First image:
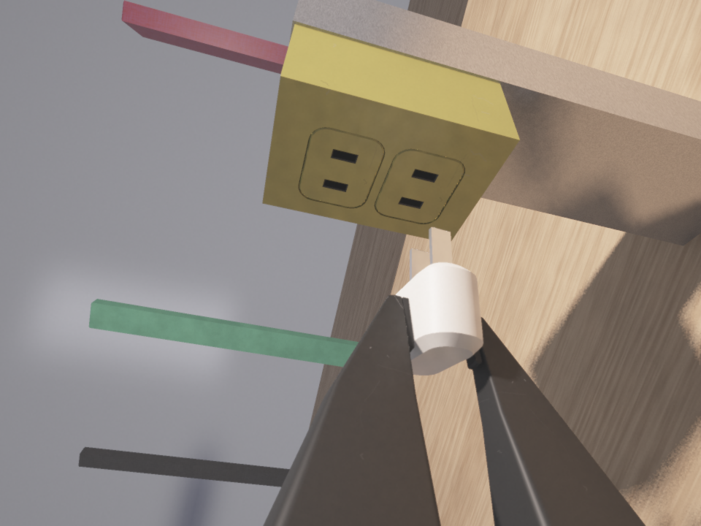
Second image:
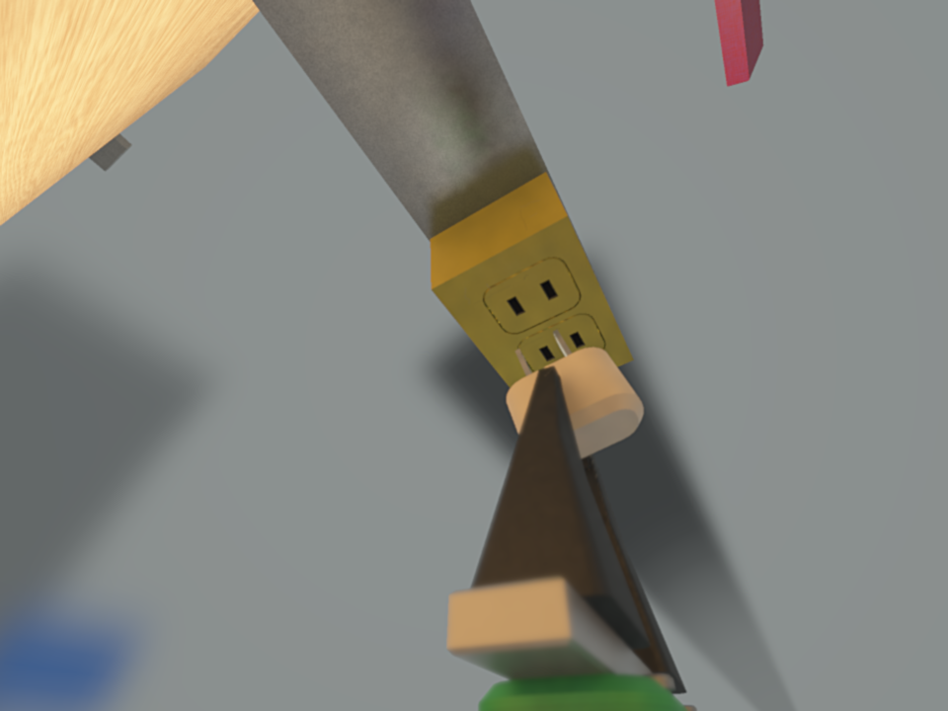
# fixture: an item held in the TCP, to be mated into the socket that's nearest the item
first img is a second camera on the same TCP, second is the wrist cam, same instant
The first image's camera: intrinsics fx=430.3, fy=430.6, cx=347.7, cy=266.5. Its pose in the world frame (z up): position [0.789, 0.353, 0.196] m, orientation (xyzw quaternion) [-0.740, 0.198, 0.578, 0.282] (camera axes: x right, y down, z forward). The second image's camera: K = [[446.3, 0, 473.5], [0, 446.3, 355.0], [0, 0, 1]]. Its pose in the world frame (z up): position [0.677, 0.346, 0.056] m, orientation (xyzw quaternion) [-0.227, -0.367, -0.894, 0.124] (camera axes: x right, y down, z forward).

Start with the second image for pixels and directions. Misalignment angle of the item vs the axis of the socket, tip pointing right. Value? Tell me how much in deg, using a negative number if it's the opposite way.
-8.5

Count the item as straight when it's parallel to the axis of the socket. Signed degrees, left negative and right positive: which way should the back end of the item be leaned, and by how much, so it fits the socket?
-8.5°

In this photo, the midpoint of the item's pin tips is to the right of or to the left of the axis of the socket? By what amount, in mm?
left, 2.1 mm

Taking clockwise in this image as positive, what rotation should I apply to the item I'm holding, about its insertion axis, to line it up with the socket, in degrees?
-5.0°

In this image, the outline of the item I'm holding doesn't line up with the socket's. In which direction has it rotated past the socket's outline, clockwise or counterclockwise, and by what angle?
Clockwise, 5.0°.

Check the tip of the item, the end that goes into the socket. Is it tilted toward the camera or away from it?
Away from it

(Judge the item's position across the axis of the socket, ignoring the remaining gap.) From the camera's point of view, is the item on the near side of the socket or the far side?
The near side.

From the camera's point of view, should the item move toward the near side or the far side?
Toward the far side.
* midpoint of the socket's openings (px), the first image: (417, 189)
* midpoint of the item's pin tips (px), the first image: (429, 240)
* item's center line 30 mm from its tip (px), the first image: (432, 332)
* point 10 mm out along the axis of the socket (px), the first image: (419, 210)
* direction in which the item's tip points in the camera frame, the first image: [0.06, -0.86, 0.50]
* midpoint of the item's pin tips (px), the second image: (539, 346)
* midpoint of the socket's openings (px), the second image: (532, 298)
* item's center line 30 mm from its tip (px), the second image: (575, 415)
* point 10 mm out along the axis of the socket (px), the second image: (537, 316)
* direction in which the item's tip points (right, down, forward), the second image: [-0.20, -0.61, 0.77]
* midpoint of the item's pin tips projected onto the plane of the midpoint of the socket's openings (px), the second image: (525, 298)
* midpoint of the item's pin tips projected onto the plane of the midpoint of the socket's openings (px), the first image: (423, 186)
